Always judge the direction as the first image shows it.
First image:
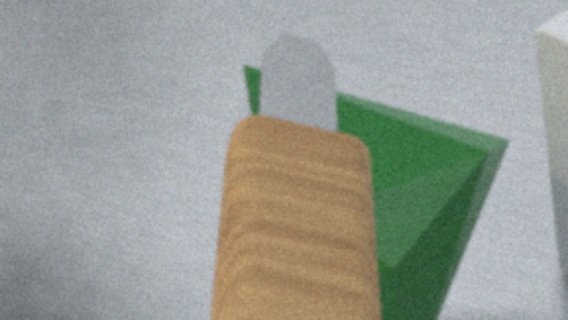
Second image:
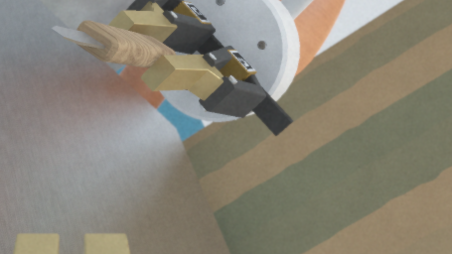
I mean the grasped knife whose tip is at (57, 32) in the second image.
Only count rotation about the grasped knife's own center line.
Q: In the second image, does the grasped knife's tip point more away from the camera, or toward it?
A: toward

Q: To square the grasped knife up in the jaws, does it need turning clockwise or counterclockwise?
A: counterclockwise

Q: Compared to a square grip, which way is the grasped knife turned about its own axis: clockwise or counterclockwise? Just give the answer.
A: clockwise
